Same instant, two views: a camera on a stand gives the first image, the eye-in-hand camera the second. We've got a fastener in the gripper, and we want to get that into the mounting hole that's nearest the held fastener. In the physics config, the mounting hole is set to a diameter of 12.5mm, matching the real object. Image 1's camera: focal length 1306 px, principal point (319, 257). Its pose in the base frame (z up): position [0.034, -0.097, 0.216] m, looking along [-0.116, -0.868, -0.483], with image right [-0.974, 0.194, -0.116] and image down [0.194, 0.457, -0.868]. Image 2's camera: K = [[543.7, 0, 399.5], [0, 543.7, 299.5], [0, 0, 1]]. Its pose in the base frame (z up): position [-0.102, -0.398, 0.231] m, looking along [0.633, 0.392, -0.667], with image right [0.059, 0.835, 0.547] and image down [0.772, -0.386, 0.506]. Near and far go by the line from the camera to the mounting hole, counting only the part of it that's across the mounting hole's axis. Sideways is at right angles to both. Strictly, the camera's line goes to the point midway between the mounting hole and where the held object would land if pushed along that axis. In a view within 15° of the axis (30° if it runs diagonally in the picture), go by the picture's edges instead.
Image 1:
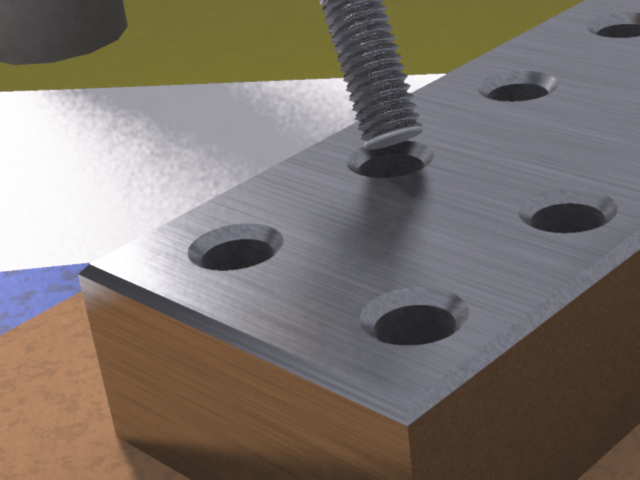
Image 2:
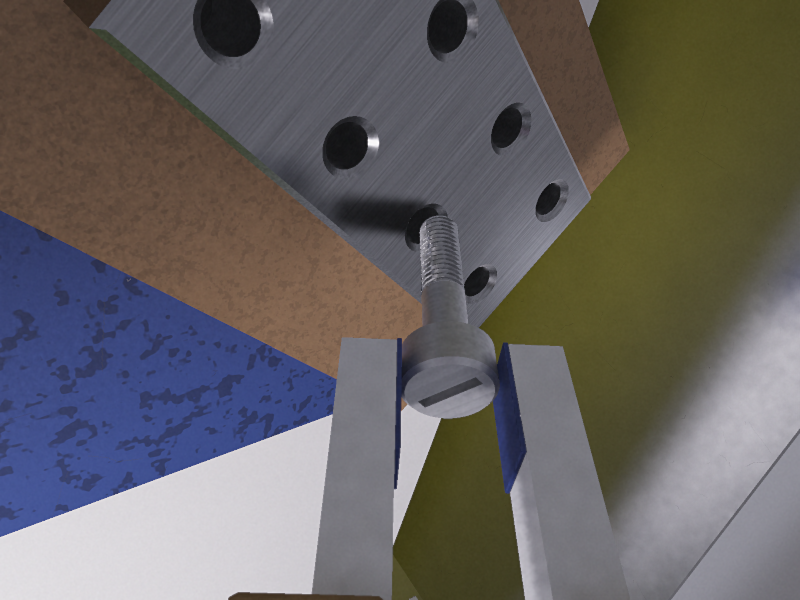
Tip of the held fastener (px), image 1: (394, 140)
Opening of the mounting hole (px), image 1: (389, 158)
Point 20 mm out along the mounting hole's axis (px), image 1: (380, 58)
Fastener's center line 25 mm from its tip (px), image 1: (355, 13)
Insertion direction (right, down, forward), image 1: [0.12, 0.87, 0.48]
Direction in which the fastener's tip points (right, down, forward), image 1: [0.29, 0.96, -0.08]
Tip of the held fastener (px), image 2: (438, 230)
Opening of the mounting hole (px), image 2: (426, 228)
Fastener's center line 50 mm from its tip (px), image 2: (447, 356)
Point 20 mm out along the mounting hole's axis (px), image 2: (467, 257)
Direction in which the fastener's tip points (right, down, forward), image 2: [0.01, -0.70, 0.72]
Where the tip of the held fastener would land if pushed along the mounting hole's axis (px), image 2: (430, 224)
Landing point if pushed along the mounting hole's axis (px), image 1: (396, 160)
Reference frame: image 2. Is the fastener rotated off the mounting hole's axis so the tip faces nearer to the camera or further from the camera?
Further
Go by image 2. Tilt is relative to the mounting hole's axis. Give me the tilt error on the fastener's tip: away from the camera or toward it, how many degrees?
Away from the camera, 21°
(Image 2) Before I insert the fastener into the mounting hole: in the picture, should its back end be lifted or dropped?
Lifted
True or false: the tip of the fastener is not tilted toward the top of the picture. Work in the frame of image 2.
False
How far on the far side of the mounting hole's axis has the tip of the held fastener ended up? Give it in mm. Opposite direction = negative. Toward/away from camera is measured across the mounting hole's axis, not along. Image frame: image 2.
0
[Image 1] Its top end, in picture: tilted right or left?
left
